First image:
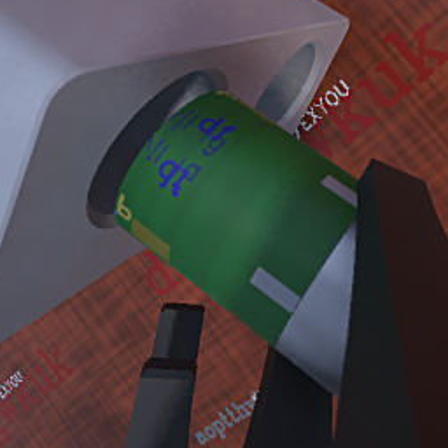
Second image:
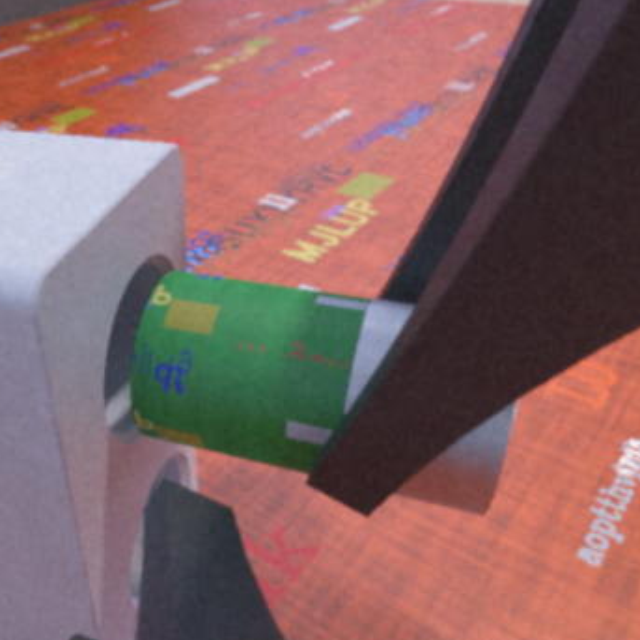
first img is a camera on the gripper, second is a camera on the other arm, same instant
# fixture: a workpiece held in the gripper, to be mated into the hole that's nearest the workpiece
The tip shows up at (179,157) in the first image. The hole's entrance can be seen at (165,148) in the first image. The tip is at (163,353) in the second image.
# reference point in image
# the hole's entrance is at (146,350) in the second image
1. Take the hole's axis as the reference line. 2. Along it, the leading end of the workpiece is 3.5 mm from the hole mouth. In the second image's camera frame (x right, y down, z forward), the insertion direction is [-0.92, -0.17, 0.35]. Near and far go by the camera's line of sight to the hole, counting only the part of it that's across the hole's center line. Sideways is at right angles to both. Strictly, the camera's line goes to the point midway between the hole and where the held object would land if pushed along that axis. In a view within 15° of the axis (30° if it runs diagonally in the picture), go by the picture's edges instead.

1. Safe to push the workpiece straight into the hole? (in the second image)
Yes. It's lined up and straight, so slide it straight in.
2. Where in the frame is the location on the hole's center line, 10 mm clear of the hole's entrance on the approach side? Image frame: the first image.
(203,175)
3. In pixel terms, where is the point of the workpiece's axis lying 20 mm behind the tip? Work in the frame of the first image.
(257,214)
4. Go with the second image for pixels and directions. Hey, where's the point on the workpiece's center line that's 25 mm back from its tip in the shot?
(288,377)
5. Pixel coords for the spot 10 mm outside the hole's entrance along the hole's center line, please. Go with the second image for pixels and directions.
(194,359)
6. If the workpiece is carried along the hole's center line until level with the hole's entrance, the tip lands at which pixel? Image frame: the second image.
(146,350)
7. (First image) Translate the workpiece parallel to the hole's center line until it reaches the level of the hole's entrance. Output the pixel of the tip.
(165,148)
